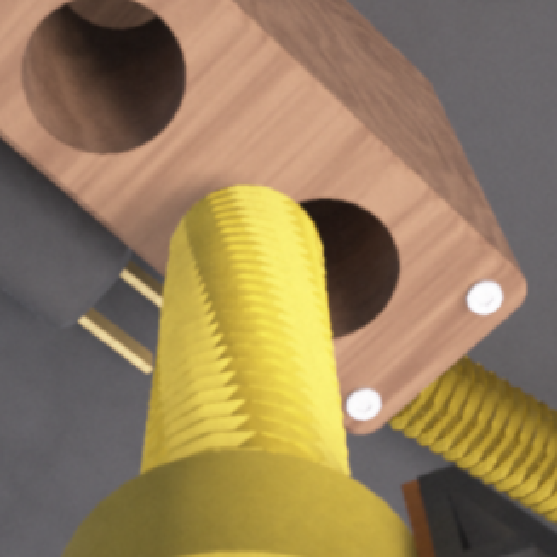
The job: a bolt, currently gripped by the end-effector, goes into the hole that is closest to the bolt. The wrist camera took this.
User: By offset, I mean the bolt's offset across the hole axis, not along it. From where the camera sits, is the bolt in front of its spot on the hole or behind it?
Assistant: in front
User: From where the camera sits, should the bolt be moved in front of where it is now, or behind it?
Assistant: behind
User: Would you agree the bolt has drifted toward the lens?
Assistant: Yes
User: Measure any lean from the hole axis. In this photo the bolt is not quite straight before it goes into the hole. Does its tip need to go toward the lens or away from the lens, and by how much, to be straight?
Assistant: Toward the lens, 4.3°
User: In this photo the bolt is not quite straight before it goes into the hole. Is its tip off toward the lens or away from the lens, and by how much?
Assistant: Away from the lens, 4.3°
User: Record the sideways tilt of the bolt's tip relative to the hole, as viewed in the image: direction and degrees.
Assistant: Right, 1.9°
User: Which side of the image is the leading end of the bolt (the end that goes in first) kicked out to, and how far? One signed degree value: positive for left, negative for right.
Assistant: -1.9°
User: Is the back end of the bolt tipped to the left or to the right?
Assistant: left
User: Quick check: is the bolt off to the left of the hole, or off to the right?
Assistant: It's off to the left.
